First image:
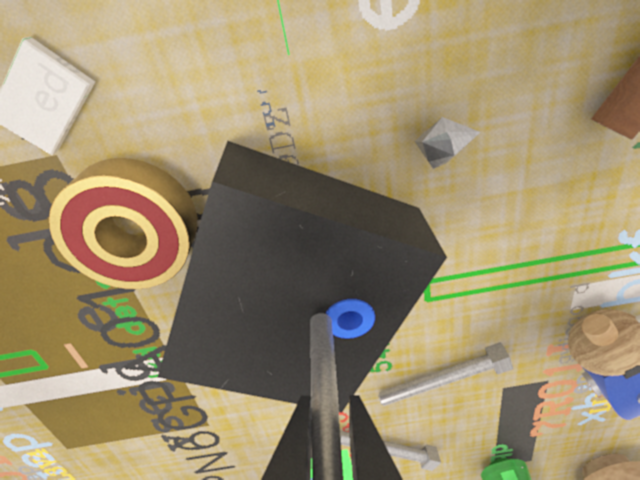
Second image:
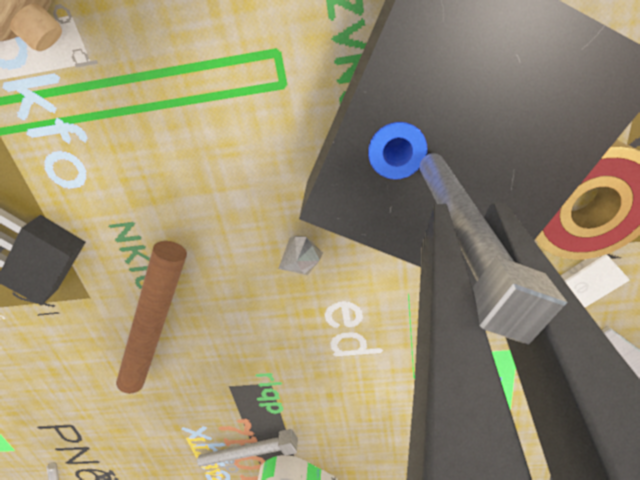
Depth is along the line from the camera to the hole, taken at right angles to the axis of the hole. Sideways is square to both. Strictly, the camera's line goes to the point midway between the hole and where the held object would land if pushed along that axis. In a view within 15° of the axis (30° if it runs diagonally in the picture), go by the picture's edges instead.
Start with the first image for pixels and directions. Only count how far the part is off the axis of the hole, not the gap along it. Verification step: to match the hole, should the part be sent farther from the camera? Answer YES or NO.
YES

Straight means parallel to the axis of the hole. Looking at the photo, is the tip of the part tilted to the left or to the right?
To the right.

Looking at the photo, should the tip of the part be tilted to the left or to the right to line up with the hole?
To the left.

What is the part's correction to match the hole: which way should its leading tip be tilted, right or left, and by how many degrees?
Left, 2 degrees

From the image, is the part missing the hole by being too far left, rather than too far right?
Yes

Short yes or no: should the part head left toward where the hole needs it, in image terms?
No

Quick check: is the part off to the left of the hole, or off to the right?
It's off to the left.
